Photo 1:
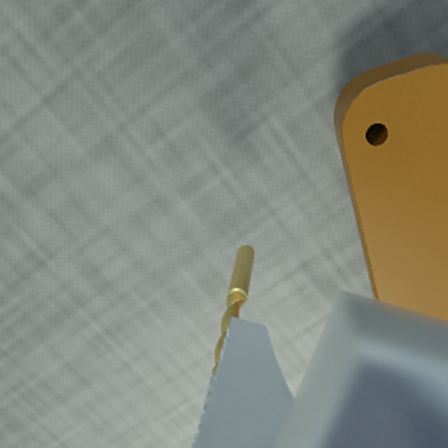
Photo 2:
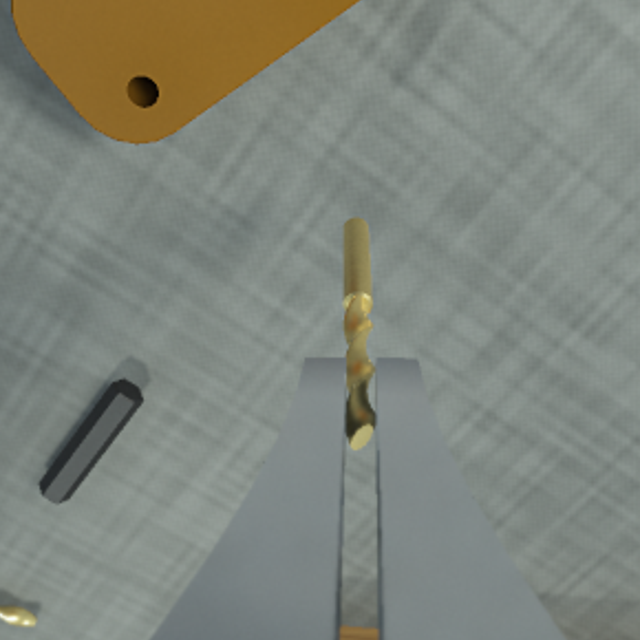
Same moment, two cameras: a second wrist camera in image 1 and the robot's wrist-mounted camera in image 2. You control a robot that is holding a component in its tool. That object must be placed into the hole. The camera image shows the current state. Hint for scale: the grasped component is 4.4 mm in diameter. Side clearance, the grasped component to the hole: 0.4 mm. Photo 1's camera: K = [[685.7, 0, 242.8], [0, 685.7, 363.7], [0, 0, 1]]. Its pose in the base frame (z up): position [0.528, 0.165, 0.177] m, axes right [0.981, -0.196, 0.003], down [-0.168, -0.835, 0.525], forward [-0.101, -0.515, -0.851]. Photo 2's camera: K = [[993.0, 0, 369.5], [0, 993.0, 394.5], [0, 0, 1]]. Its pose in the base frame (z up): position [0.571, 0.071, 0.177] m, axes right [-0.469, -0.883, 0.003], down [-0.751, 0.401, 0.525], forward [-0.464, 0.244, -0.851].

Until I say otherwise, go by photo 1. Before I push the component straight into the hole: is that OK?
Not yet. Swing the component's rear end 4° right, pivoting on its leading end. Shift the component 37 mm right and 16 mm toward the camera. Then guide it straight in.
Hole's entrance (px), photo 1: (376,134)
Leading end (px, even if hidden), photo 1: (246,252)
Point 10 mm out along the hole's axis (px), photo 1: (384,145)
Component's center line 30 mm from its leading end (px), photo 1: (235,308)
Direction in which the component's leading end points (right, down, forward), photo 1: [0.08, -0.52, 0.85]
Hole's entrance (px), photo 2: (142,91)
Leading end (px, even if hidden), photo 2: (355,228)
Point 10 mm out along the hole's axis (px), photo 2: (130,109)
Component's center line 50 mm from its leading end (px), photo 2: (360,407)
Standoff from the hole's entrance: 6 mm
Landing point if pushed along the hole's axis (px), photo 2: (356,215)
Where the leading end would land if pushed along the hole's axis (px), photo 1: (245,244)
